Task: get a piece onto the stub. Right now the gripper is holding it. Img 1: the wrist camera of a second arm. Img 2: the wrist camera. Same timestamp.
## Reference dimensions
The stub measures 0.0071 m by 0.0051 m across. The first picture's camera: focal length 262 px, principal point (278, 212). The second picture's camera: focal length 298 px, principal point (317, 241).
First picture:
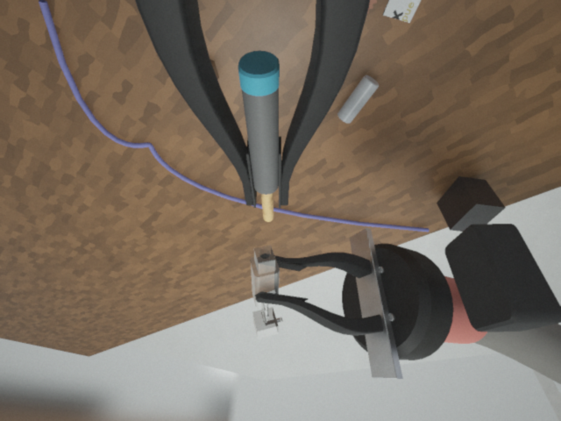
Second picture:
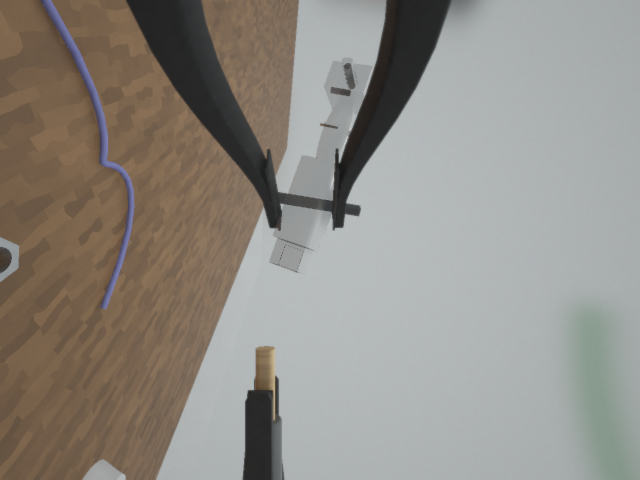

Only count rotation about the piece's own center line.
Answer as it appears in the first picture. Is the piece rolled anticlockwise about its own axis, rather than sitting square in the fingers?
Yes

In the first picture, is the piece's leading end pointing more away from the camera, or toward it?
Toward
